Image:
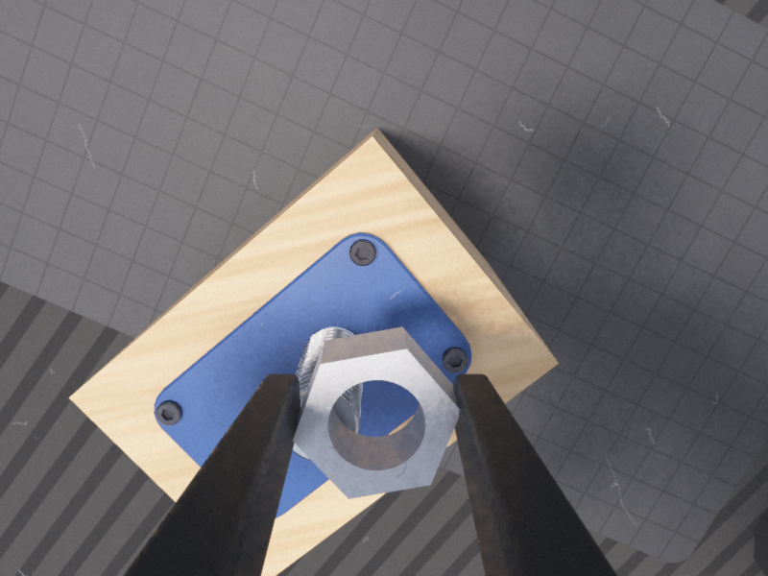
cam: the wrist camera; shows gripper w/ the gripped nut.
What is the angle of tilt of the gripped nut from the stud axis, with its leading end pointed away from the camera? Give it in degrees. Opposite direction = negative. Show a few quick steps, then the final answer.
Leading end at (375, 396)
10 mm back along its center line: (376, 417)
If it were straight, that would be at (374, 418)
The difference has a component of 1.1 px closer to the camera
At about 5.2 px/mm, that's 1.1 / 5.2 = 0.2 mm
Its back end leans asin(0.2 / 10) = 1° that way, so its leading end points farther from the camera
Answer: 1

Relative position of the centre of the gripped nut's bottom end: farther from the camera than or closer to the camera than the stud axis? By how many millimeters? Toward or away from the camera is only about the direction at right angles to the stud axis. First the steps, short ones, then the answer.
Leading end at (375, 396), stud at (319, 427)
Gap along the axis ≈ 1.6 mm
Pushed straight on, it lands at (375, 392)
Its miss has a component of 40.7 px closer to the camera
Scale that way ≈ 4.73 px/mm
Offset = 40.7 / 4.73 = 8.6 mm
Answer: 8.6 mm closer

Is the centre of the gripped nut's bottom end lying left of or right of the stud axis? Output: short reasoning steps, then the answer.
Leading end at (375, 396), stud at (319, 427)
Gap along the axis ≈ 1.6 mm
Pushed straight on, it lands at (375, 392)
Its miss has a component of 51.9 px right
Scale that way ≈ 5.12 px/mm
Offset = 51.9 / 5.12 = 10.1 mm
Answer: Right
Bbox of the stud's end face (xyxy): [282, 392, 355, 460]
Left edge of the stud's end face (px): (282, 422)
